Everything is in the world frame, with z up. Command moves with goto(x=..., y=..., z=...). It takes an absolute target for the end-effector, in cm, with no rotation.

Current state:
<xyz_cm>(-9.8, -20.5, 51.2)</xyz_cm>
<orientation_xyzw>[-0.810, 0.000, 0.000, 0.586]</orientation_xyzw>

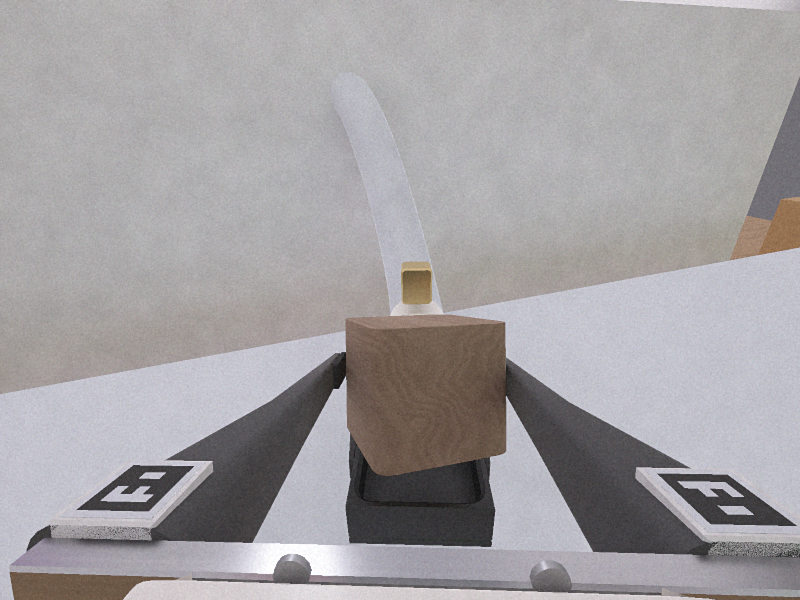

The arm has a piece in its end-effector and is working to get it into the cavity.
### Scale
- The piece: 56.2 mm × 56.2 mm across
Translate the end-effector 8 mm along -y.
goto(x=-9.8, y=-21.3, z=51.2)
